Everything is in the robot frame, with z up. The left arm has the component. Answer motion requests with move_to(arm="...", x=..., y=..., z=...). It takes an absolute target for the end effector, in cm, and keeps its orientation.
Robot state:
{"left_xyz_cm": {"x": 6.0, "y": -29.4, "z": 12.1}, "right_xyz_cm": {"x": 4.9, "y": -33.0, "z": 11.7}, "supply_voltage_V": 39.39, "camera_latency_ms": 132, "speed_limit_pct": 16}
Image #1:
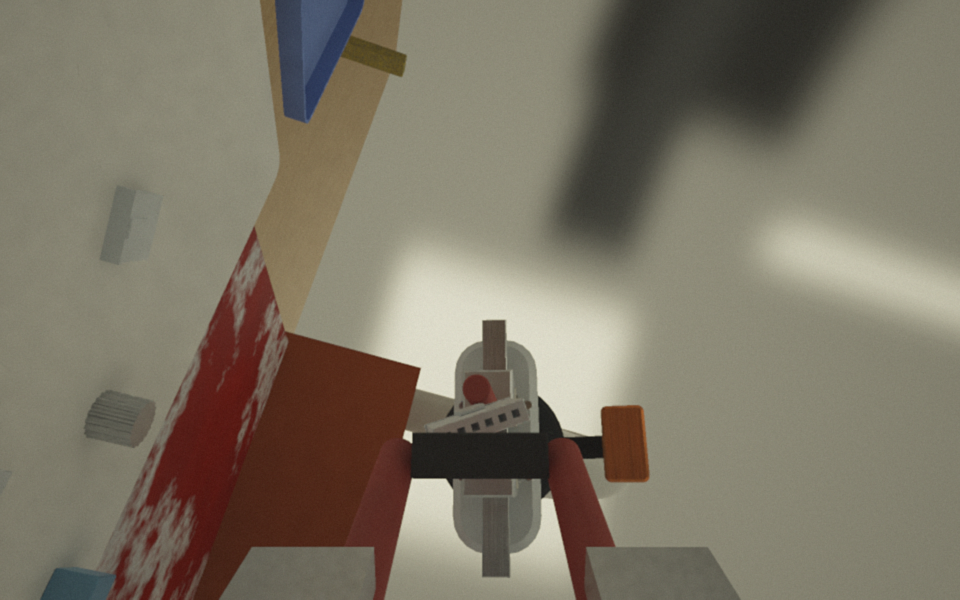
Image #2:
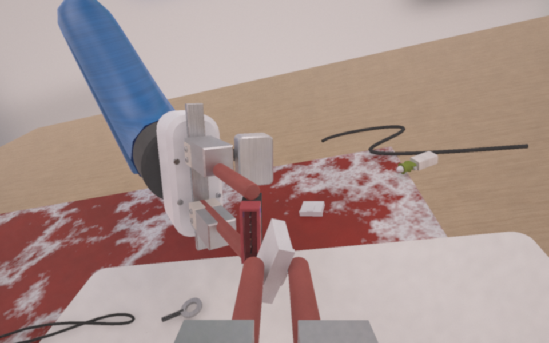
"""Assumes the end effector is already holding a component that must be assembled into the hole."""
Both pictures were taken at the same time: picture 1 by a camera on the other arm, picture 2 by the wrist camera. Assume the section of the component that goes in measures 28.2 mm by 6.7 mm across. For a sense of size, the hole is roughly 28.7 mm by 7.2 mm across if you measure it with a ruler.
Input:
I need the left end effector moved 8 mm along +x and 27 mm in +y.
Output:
move_to(arm="left", x=6.8, y=-26.7, z=12.1)
